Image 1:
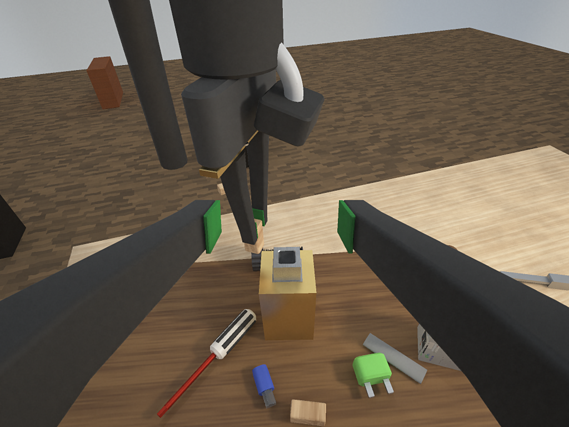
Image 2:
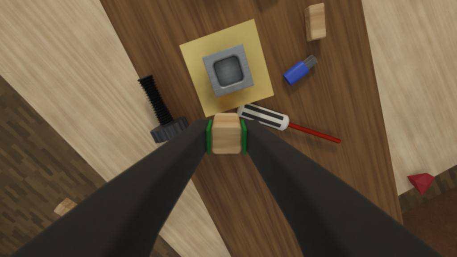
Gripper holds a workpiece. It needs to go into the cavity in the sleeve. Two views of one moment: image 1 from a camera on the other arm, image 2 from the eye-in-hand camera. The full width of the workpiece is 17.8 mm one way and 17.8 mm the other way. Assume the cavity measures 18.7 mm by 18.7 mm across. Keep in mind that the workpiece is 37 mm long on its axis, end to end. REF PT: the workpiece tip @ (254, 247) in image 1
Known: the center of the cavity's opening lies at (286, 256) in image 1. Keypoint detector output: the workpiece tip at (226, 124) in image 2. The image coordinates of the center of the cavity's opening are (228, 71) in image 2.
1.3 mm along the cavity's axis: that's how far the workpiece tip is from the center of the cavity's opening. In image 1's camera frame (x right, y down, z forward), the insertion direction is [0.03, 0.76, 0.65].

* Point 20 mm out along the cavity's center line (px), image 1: (286, 244)
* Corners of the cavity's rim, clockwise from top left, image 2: (212, 62), (237, 54), (245, 80), (220, 88)
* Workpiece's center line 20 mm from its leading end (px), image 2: (226, 131)
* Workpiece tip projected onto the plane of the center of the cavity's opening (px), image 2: (226, 123)
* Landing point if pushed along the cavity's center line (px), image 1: (254, 248)
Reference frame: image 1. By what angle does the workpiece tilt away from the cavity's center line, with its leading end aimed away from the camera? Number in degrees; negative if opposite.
0
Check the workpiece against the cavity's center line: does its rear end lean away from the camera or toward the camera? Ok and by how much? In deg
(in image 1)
0°
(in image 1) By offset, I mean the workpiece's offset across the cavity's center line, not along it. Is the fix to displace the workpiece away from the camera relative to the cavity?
No
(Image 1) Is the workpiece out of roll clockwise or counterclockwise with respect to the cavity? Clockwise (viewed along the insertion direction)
Clockwise
